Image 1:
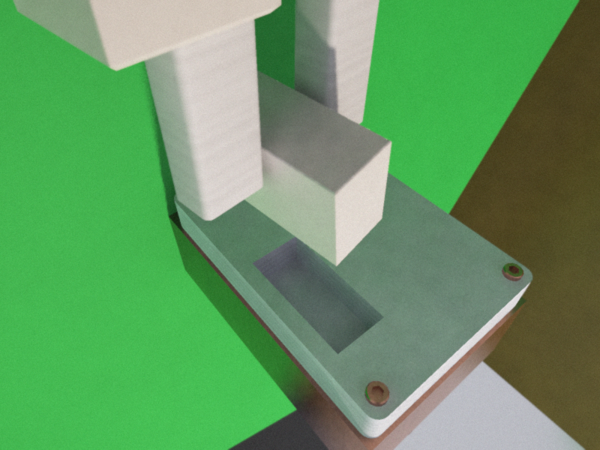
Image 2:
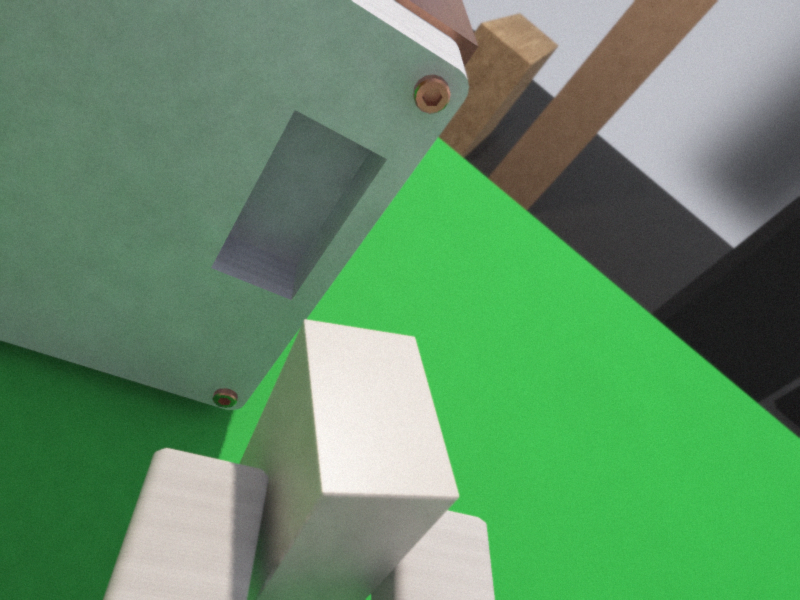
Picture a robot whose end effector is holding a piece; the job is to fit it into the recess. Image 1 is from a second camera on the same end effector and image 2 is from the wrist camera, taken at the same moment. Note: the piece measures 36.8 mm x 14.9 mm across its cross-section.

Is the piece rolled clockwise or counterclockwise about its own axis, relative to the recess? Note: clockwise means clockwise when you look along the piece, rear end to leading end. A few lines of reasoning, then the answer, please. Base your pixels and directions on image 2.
Across its leading end, its midline runs from (263, 408) to (362, 417)
Matched to the recess, that would run from (265, 403) to (359, 421)
So it's rolled about 8° counterclockwise
So: counterclockwise

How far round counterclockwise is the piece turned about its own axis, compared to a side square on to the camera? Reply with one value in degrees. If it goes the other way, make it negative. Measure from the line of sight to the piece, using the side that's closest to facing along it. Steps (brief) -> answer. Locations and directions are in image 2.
Across its leading end, its midline runs from (263, 408) to (362, 417)
Square to the camera, that would run from (261, 420) to (366, 406)
So it's rolled about 22° clockwise
So: -22

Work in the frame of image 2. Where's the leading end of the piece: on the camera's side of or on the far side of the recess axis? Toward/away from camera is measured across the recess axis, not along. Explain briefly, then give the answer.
Image 2: leading end at (314, 413), recess at (293, 217)
Image 1: leading end at (294, 197), recess at (314, 288)
Let g be the gap along the axis, d the offset away from image 2's camera, and s the offset to the right in image 2
s ≈ 7.4 mm
In image 2 it looks 26.9 mm out along the axis: 0.59 g + 0.81 d - 0.04 s = 26.9
In image 1 it looks -5.6 mm across the axis (right is positive): -0.89 d - 0.45 s = -5.6
Solving: g = 42.6 mm, d = 2.6 mm
So: far side

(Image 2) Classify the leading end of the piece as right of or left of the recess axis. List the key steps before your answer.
Leading end at (314, 413), recess at (293, 217)
Gap along the axis ≈ 42.8 mm
Pushed straight in, it lands at (329, 233)
Its miss has a component of 38.6 px right
Scale that way ≈ 5.24 px/mm
Offset = 38.6 / 5.24 = 7.4 mm
So: right

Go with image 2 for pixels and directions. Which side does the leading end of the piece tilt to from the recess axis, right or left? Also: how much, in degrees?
left, 9°
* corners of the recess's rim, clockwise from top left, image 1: (252, 263), (296, 236), (384, 317), (337, 354)
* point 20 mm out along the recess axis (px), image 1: (316, 246)
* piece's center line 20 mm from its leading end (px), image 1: (284, 131)
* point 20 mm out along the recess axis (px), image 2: (281, 287)
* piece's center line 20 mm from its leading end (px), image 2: (329, 551)
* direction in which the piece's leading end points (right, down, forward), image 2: [-0.19, -0.70, 0.69]
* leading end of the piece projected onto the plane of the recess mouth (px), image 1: (295, 303)
